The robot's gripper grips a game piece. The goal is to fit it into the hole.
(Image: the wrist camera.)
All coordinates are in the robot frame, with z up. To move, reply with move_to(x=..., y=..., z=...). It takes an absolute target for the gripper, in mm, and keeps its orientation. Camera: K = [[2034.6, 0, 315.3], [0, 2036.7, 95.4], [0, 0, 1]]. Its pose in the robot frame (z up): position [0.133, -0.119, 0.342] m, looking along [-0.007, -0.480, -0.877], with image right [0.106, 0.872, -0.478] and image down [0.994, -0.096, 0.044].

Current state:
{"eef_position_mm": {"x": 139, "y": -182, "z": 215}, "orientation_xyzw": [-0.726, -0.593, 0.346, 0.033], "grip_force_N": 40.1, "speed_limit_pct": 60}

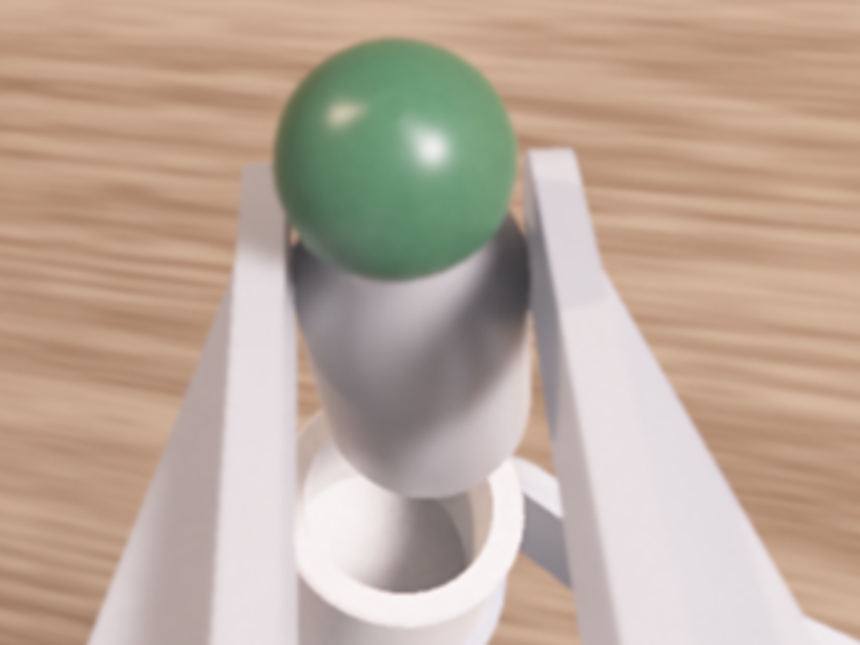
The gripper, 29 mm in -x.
move_to(x=110, y=-182, z=215)
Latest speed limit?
60%
